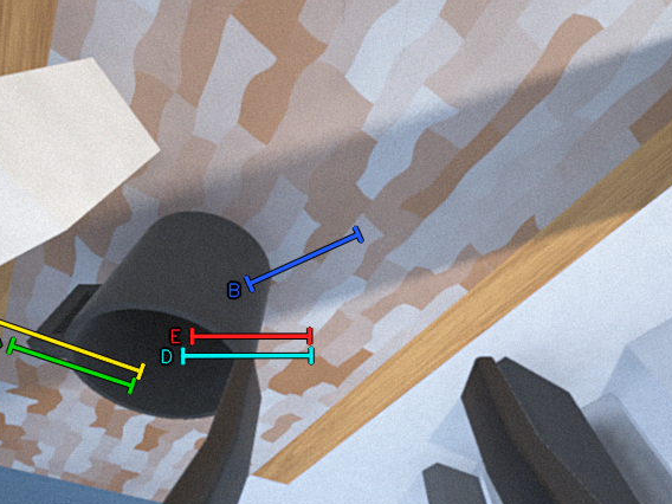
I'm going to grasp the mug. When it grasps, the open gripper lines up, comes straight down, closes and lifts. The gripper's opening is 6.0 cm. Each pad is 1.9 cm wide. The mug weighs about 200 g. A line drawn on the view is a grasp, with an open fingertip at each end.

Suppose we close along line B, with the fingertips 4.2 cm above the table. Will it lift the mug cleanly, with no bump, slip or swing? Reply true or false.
false
